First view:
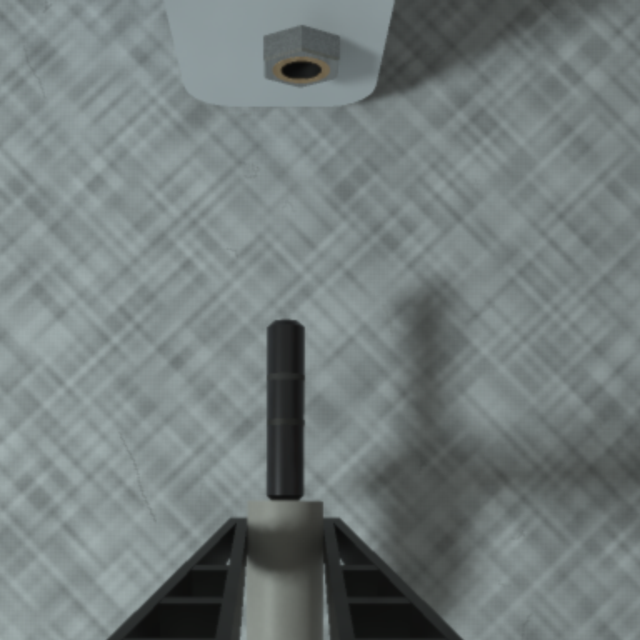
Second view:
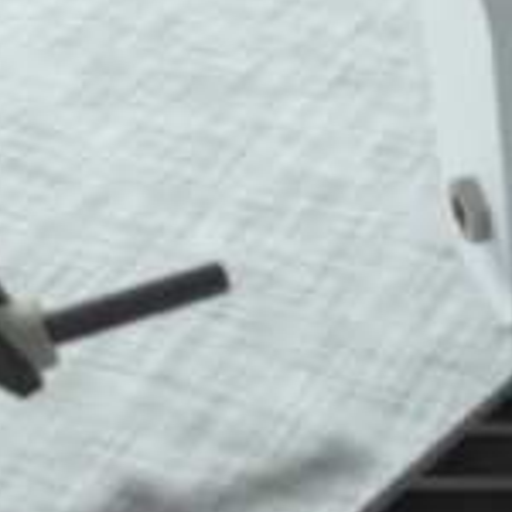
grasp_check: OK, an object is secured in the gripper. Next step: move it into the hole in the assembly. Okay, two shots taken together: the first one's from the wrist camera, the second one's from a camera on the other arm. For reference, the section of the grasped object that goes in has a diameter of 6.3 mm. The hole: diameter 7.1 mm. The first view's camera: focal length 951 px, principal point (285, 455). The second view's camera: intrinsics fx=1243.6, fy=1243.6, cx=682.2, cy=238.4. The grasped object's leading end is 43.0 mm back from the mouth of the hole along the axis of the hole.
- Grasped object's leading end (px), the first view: (285, 321)
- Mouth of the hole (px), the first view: (301, 70)
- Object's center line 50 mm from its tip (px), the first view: (284, 622)
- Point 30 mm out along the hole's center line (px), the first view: (301, 244)
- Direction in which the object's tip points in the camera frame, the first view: [0.00, -1.00, 0.05]
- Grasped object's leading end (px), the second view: (227, 275)
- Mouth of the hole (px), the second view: (459, 212)
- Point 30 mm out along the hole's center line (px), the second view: (303, 261)
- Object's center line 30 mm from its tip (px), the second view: (47, 331)
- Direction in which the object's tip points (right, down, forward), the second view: [0.87, -0.30, 0.39]
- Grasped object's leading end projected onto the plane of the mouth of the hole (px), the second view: (454, 206)
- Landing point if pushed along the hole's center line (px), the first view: (285, 70)

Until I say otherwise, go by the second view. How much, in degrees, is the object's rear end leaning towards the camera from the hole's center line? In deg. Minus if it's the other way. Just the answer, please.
-0.3

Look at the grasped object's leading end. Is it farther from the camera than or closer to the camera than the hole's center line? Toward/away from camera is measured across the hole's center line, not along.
Farther

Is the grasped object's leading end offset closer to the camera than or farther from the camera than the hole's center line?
Farther

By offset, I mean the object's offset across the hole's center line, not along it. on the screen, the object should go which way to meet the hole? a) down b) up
a

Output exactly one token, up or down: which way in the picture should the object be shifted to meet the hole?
down

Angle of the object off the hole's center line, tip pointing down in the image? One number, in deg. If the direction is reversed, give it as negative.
-0.1

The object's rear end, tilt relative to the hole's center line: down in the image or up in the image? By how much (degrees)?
Down, 0.1°

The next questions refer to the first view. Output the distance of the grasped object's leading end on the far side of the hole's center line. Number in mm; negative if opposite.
+0.1
